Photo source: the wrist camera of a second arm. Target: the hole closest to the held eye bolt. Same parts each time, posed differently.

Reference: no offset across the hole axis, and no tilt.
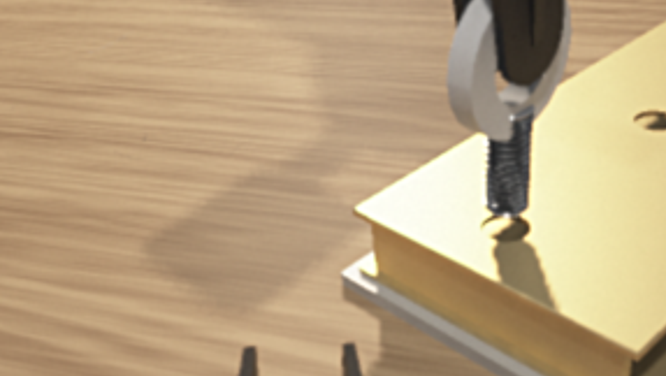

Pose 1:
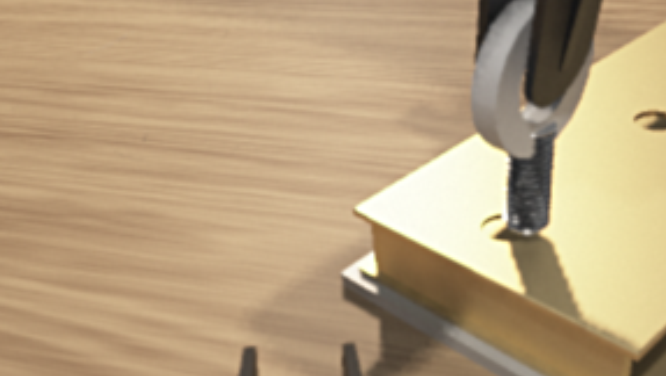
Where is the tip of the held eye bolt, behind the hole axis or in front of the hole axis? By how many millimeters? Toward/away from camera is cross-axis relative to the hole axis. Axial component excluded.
2 mm in front
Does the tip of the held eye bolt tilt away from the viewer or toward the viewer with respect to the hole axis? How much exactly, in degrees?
0°
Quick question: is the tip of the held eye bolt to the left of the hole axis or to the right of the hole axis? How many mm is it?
4 mm right
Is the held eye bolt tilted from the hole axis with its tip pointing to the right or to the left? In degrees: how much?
0°
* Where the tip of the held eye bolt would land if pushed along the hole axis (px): (526, 232)

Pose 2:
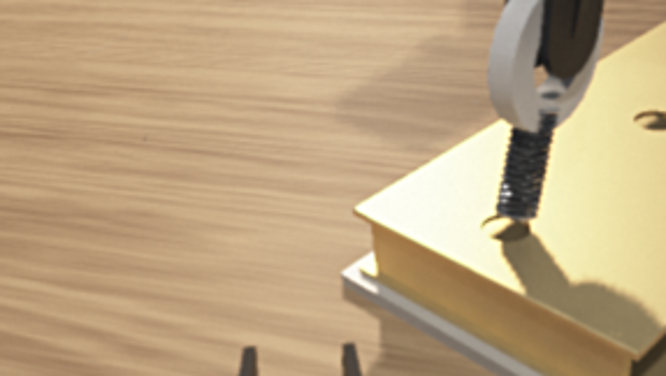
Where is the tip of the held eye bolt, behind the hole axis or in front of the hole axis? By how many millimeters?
1 mm in front
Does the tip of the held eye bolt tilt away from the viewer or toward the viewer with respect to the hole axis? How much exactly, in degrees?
17° toward
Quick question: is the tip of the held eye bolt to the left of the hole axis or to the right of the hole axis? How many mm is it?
2 mm right
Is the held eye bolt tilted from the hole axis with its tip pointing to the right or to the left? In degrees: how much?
9° left
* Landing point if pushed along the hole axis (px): (515, 229)

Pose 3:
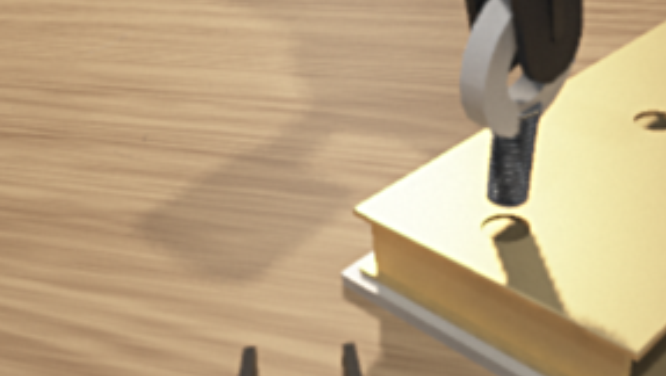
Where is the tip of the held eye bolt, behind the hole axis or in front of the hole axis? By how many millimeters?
4 mm behind
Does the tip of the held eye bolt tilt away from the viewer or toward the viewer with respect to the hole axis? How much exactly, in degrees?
4° away
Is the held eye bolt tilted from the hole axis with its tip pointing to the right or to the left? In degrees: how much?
4° left
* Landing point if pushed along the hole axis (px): (506, 217)
